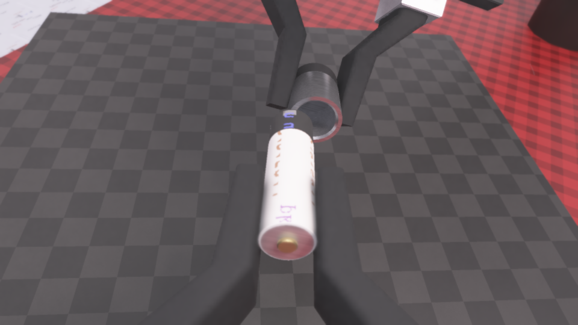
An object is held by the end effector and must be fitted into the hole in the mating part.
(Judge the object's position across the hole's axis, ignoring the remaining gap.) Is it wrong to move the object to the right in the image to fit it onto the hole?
No
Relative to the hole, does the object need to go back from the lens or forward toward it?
Back from the lens, 4 mm.
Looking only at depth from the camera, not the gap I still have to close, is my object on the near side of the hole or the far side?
It's on the near side.
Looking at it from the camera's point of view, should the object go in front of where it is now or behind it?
behind
